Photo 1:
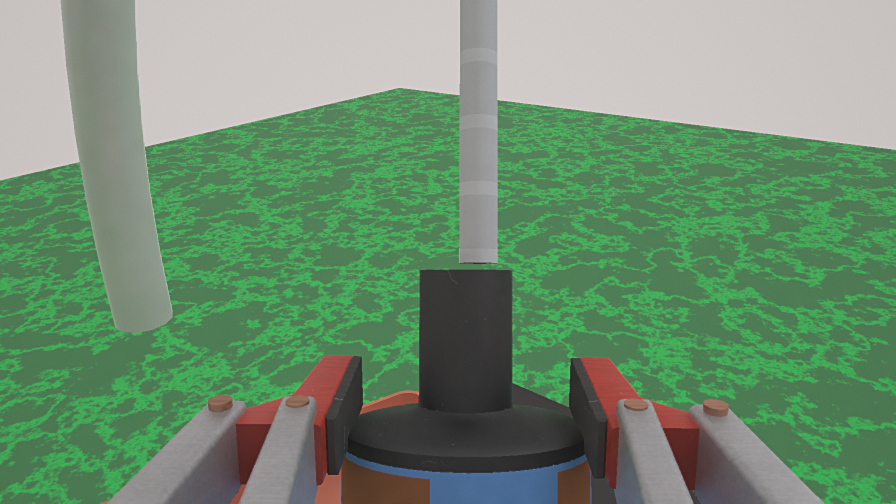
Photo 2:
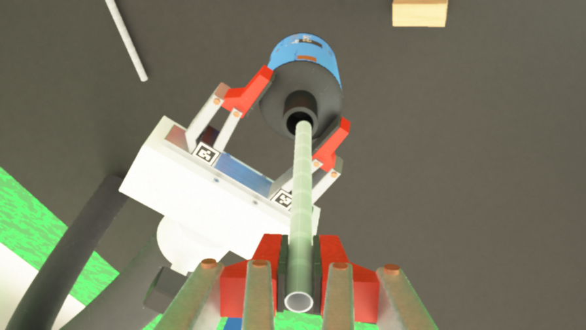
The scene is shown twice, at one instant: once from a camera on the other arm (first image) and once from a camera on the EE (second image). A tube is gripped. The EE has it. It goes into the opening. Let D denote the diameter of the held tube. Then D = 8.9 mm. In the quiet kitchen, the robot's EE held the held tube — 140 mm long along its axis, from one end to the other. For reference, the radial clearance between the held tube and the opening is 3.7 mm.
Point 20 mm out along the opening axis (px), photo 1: [466, 185]
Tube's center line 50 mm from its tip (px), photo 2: [302, 167]
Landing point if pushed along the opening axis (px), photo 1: [478, 270]
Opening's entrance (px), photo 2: [299, 124]
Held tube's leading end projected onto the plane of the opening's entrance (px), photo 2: [303, 126]
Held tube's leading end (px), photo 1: [478, 263]
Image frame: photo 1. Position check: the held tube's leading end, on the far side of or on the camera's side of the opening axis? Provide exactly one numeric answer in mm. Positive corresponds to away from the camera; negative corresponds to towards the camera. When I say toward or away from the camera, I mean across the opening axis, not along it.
-0.1
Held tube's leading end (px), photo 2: [303, 127]
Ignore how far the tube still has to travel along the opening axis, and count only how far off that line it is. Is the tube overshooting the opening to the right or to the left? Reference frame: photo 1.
right
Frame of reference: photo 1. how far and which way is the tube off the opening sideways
2.9 mm right
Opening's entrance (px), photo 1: [465, 270]
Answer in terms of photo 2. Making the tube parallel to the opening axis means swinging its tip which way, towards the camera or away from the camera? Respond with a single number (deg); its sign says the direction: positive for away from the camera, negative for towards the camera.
0
